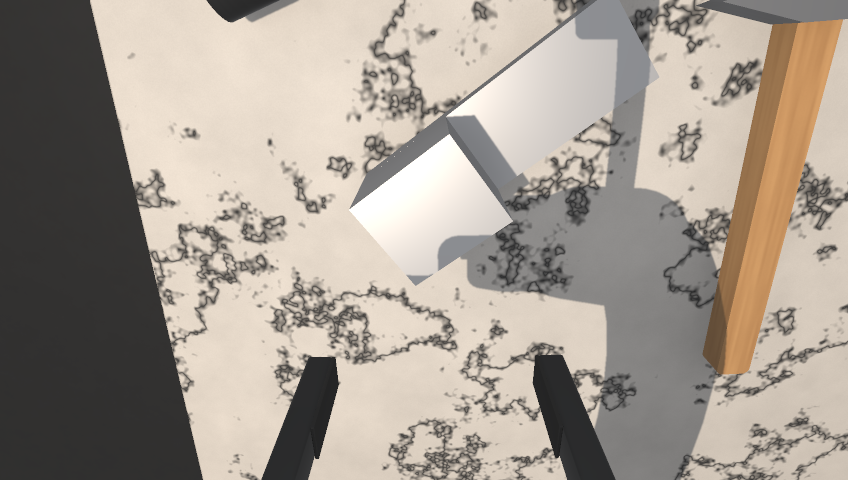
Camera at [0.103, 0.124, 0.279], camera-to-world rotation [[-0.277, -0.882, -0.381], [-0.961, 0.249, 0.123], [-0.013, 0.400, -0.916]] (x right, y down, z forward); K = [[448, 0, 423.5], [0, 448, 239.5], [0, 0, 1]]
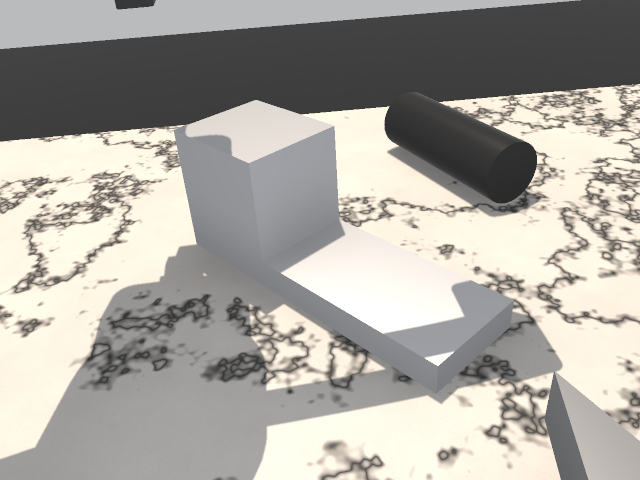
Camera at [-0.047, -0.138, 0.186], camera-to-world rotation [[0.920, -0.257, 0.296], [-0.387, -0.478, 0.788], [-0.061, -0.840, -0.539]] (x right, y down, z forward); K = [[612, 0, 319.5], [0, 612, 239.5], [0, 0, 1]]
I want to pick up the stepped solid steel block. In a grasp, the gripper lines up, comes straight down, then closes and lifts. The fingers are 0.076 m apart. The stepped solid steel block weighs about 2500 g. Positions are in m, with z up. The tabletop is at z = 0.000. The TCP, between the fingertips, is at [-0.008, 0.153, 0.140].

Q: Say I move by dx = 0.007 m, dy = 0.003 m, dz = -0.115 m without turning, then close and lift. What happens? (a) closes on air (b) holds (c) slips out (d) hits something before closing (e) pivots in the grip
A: c

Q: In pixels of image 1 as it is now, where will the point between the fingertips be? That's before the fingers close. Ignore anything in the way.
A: [425, 237]

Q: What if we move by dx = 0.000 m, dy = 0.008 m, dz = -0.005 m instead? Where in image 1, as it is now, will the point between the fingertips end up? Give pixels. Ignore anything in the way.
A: [415, 366]

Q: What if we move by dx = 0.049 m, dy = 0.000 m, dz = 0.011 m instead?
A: [394, 275]

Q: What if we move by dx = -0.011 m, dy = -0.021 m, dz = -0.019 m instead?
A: [489, 349]

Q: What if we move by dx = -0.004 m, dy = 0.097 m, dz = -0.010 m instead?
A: [223, 409]
